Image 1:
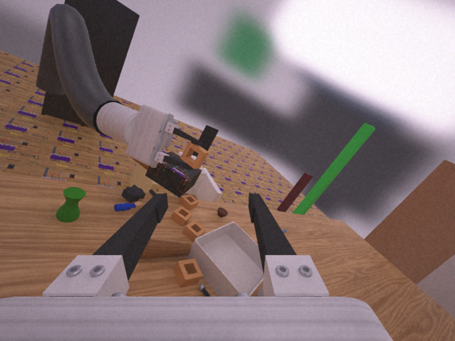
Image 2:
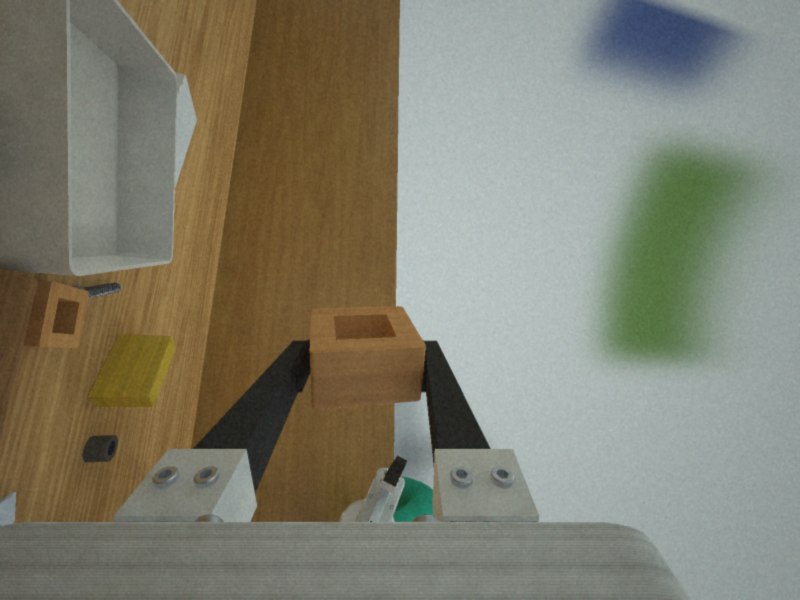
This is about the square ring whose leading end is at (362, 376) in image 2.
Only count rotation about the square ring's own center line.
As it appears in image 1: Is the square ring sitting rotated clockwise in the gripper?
Yes
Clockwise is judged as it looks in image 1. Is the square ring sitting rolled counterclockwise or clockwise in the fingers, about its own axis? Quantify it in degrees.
Clockwise, 12.0°
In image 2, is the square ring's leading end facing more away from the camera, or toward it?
Away
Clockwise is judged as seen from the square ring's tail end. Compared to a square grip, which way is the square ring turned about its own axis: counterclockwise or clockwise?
Counterclockwise
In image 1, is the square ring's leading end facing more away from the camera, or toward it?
Toward
